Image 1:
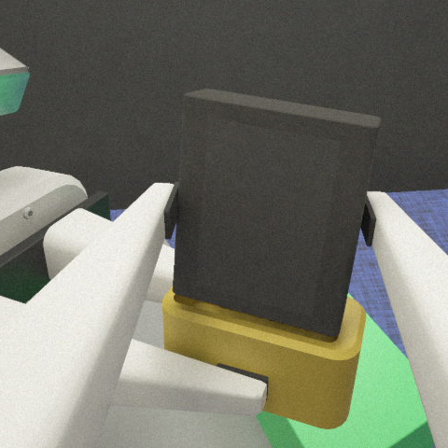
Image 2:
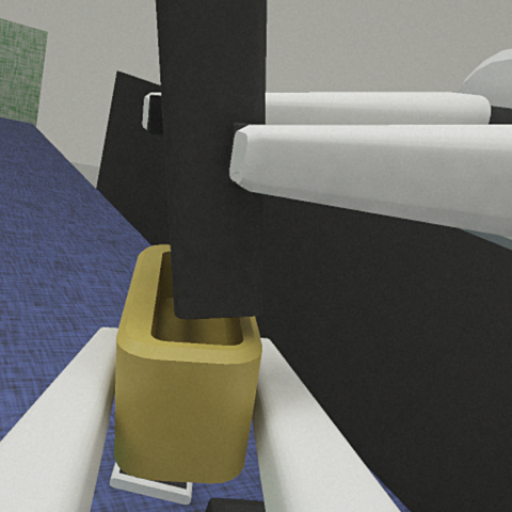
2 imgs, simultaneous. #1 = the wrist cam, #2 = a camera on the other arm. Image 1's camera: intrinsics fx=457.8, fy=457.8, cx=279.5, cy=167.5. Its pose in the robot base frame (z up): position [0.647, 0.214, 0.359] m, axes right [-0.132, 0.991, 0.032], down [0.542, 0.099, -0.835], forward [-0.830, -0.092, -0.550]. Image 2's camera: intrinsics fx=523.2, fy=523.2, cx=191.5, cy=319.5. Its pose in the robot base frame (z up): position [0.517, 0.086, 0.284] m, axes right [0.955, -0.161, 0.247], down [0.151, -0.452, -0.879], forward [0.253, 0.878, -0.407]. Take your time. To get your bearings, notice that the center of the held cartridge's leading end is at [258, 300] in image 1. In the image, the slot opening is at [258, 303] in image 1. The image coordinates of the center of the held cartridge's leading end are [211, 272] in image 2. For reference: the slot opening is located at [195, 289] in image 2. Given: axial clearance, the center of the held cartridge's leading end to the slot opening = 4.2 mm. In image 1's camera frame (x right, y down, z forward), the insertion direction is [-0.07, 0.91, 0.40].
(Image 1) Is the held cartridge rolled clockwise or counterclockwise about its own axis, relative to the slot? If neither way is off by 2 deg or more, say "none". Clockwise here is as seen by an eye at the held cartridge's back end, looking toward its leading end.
none

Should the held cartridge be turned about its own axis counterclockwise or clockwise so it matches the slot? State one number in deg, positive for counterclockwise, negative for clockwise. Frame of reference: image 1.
-1

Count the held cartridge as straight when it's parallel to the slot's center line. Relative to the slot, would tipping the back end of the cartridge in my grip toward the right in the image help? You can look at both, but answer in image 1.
No

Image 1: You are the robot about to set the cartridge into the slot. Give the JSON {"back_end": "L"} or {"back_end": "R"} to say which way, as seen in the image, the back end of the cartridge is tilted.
{"back_end": "R"}

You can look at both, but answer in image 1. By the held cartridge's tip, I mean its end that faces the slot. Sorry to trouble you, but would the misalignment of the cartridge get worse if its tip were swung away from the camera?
No

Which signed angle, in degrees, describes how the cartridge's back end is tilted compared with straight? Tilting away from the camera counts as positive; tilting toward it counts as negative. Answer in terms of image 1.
+6°

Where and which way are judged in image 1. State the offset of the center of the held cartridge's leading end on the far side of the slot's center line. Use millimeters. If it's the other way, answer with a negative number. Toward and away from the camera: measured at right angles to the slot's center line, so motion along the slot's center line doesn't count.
-3.5

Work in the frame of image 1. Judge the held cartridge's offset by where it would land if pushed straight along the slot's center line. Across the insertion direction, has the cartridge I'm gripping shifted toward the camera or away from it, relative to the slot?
It has shifted toward the camera.

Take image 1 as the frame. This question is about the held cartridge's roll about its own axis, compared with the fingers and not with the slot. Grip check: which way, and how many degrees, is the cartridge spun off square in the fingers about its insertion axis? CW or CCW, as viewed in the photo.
CW 17°

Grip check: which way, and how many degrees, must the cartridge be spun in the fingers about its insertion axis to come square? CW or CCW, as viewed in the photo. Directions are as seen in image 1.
CCW 17°
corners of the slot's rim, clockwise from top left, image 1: [194, 268], [345, 305], [336, 344], [169, 300]
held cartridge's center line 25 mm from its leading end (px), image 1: [267, 228]
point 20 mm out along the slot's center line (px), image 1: [261, 251]
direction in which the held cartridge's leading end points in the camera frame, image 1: [-0.12, 0.95, 0.30]
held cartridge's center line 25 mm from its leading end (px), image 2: [208, 162]
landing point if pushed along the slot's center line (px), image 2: [209, 288]
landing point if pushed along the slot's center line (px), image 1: [258, 310]

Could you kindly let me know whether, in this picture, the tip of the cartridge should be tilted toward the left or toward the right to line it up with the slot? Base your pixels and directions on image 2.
The tip should be tilted toward the left.

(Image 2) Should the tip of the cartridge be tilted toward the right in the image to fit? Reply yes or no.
no
